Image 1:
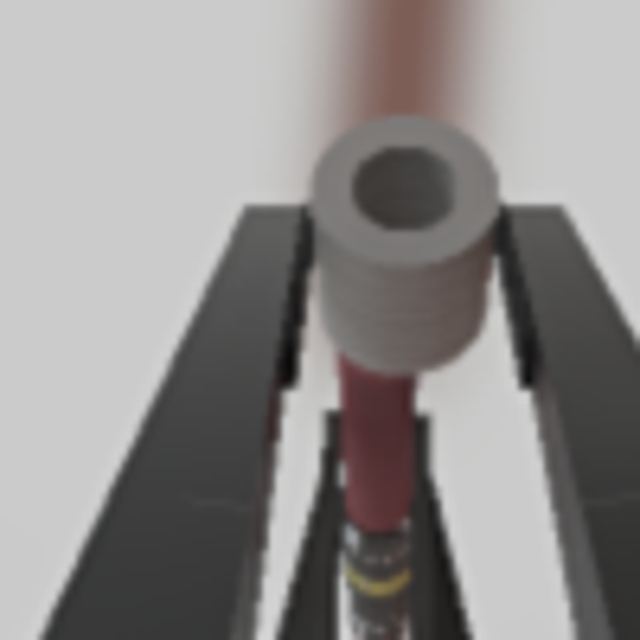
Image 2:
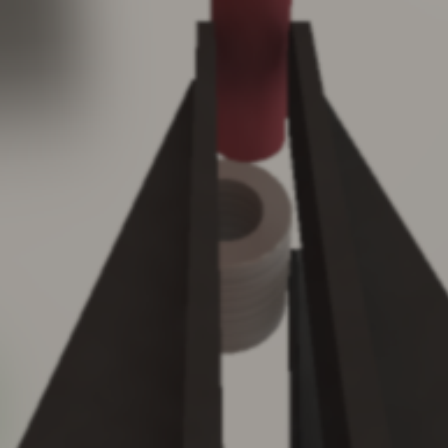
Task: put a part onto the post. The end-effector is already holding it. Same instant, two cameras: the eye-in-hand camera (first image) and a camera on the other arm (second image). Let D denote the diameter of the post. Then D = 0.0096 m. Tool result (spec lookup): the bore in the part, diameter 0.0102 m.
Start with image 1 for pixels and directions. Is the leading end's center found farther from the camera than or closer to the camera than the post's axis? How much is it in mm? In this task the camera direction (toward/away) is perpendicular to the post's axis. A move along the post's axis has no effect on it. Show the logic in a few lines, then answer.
Image 1: leading end at [402, 303], post at [377, 342]
Image 2: leading end at [224, 209], post at [247, 136]
Let g be the gap along the axis, d the offset away from image 1's camera, and s the offset to the right in image 1
s ≈ 2.7 mm
In image 1 it looks 4.0 mm out along the axis: 0.41 g + 0.91 d - 0.02 s = 4.0
In image 2 it looks 9.5 mm out along the axis: 0.75 g - 0.66 d + 0.03 s = 9.5
Solving: g = 11.8 mm, d = -0.9 mm
Final answer: 0.9 mm closer

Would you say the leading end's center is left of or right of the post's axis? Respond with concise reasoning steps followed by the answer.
Leading end at [402, 303], post at [377, 342]
Gap along the axis ≈ 11.9 mm
Pushed straight on, it lands at [401, 349]
Its miss has a component of 24.0 px right
Scale that way ≈ 8.93 px/mm
Offset = 24.0 / 8.93 = 2.7 mm
Final answer: right

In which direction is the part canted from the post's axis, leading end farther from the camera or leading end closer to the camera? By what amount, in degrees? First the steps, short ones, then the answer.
Leading end at [402, 303]
20 mm back along its center line: [405, 189]
If it were straight, that would be at [405, 211]
The difference has a component of 23.6 px farther from the camera
At about 9.25 px/mm, that's 23.6 / 9.25 = 2.6 mm
Its back end leans asin(2.6 / 20) = 7° that way, so its leading end points closer to the camera
Final answer: 7 deg closer
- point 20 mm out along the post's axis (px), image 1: [377, 261]
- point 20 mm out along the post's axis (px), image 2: [244, 248]
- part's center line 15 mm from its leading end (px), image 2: [223, 276]
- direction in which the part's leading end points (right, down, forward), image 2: [0.00, -0.74, -0.67]
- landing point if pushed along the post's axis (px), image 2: [225, 141]
